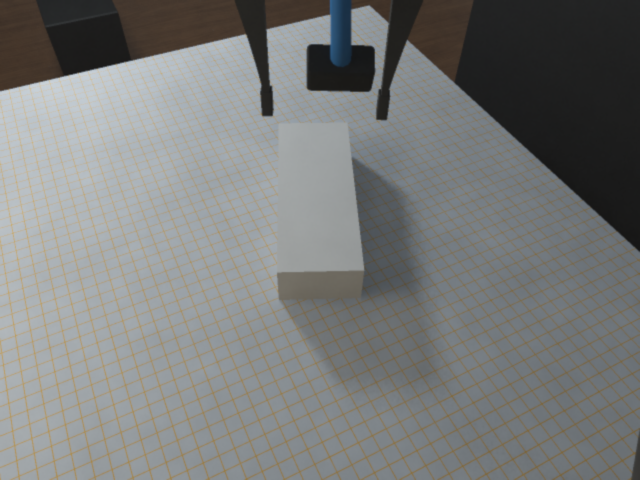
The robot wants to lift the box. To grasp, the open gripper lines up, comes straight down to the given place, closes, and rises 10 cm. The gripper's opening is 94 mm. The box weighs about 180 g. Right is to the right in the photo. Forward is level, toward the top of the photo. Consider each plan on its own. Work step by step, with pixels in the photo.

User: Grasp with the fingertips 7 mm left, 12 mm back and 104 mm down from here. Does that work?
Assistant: Open fingertips: [271, 201] and [361, 204]
Their height above the table: 23 mm
Way in: clear.
The fingers overlap it by 21 mm from their tips.
Width at the pads: 78 mm
Once gripped, the pads press on it head-on.
Weight: about 180 g
Center of mass: [316, 203], 1 mm horizontally from the middle of where it's gripped
The pads can hold that.
Answer: Yes.

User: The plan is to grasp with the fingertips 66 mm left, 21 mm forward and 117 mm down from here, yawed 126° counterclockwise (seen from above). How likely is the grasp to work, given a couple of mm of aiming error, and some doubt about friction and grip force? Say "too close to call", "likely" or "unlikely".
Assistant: Open fingertips: [241, 164] and [285, 214]
Their height above the table: 10 mm
Way in: a finger hits the box at [280, 194].
Answer: unlikely

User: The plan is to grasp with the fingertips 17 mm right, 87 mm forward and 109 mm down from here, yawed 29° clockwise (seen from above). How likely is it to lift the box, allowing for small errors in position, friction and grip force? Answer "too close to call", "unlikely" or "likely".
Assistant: Open fingertips: [302, 130] and [372, 158]
Their height above the table: 18 mm
Way in: clear.
The fingers overlap it by 26 mm from their tips.
They meet a corner or a slope.
That's too steep for friction to hold.
Answer: unlikely

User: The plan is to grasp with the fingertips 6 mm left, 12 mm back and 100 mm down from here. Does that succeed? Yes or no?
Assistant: Open fingertips: [271, 198] and [361, 201]
Their height above the table: 27 mm
Way in: clear.
The fingers overlap it by 17 mm from their tips.
Width at the pads: 78 mm
Once gripped, the pads press on it head-on.
Weight: about 180 g
Center of mass: [316, 203], 1 mm horizontally from the middle of where it's gripped
The pads can hold that.
Answer: Yes

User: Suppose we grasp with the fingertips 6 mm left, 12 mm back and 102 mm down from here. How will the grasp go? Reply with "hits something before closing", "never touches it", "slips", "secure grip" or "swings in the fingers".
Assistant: Open fingertips: [271, 199] and [361, 202]
Their height above the table: 25 mm
Way in: clear.
The fingers overlap it by 19 mm from their tips.
Width at the pads: 78 mm
Once gripped, the pads press on it head-on.
Weight: about 180 g
Center of mass: [316, 203], 2 mm horizontally from the middle of where it's gripped
The pads can hold that.
Answer: secure grip

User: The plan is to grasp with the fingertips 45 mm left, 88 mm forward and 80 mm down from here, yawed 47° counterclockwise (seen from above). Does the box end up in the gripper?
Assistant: Open fingertips: [251, 142] and [312, 106]
Their height above the table: 47 mm
Way in: clear.
Between the pads: nothing. They close 2 mm short of it.
Answer: No.
